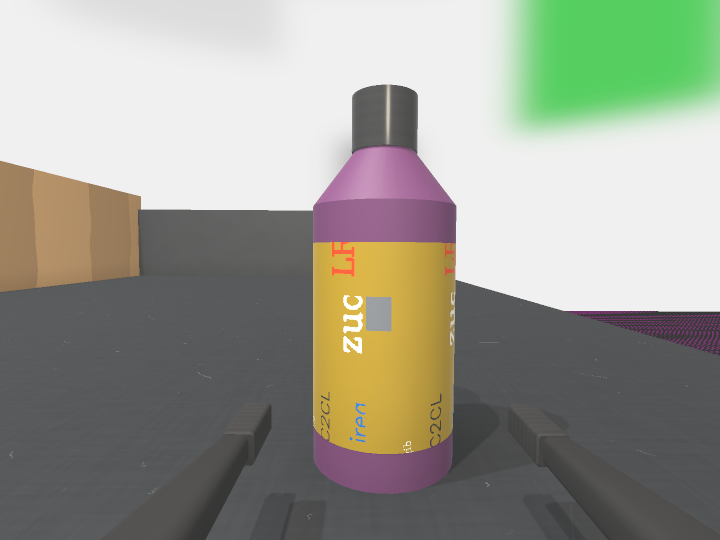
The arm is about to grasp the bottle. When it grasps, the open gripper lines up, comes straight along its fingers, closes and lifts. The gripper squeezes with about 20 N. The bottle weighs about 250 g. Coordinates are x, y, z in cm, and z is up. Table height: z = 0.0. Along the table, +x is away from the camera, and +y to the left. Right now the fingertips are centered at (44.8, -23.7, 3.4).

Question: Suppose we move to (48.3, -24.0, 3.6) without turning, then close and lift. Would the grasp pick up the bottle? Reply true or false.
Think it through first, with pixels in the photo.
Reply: Open fingertips: (297, 376) and (483, 377)
Their height above the table: 3.6 cm
Way in: clear.
The fingers overlap it by 2.5 cm from their tips.
Width at the pads: 5.8 cm
Once gripped, the pads press on it about 10° from head-on.
Weight: about 250 g
Center of mass: (383, 309)
The pads can hold that.
Answer: true
